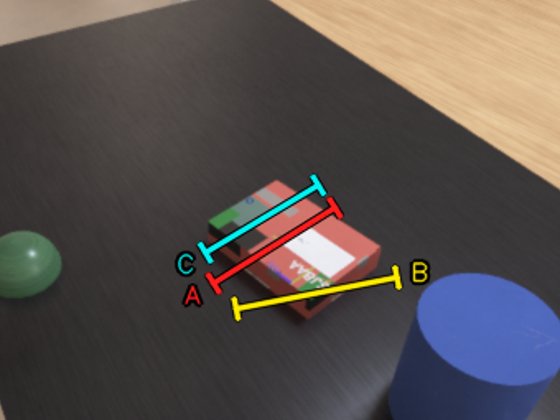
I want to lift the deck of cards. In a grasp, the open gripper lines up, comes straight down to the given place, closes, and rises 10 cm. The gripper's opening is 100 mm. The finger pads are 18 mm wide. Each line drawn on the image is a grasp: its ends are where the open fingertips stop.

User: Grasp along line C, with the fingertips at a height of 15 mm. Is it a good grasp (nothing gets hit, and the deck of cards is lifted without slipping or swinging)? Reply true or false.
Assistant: true
